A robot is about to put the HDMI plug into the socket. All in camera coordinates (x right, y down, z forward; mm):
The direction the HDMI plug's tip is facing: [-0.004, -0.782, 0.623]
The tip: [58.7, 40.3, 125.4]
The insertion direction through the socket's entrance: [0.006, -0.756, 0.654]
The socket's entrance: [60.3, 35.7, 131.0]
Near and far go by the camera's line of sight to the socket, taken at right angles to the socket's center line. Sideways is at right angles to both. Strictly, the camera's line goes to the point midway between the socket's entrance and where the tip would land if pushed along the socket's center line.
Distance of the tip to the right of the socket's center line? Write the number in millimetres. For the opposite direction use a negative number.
-0.8
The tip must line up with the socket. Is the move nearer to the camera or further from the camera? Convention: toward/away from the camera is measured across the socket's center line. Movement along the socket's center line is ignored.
Further
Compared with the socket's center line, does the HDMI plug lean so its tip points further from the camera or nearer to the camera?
Nearer
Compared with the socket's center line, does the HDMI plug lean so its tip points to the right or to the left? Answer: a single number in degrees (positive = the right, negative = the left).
0
